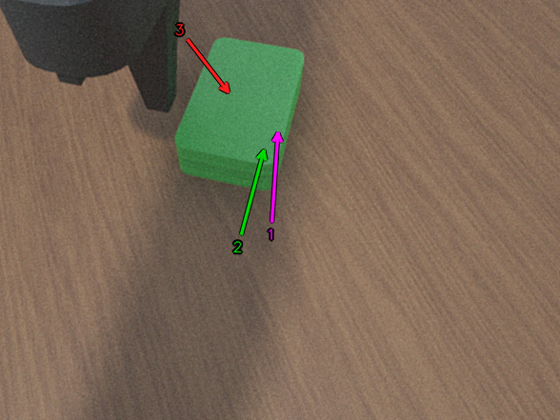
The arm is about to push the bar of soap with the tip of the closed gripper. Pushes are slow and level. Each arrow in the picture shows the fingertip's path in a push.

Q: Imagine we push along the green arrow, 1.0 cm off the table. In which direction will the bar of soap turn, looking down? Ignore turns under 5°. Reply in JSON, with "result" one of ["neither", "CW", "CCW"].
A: {"result": "CCW"}
